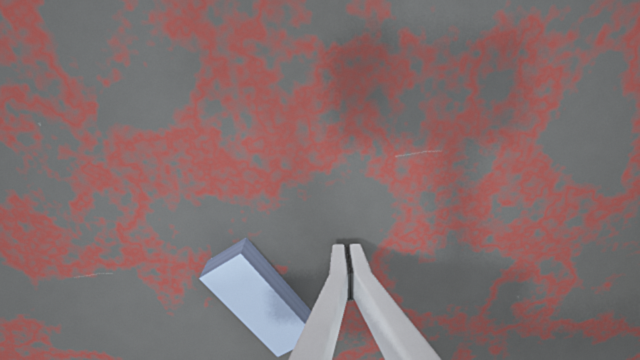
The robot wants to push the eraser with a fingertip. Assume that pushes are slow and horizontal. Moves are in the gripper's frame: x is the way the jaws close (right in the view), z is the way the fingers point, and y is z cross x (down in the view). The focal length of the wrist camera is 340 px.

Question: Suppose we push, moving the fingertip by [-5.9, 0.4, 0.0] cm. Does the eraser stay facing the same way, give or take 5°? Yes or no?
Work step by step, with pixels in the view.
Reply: The push goes from [346, 256] to [207, 268].
In the view, it goes mostly left.
The center of mass is at [262, 299].
The push's line passes above the center of mass.
Pushing left, above the center of mass, turns it counterclockwise.
Answer: No
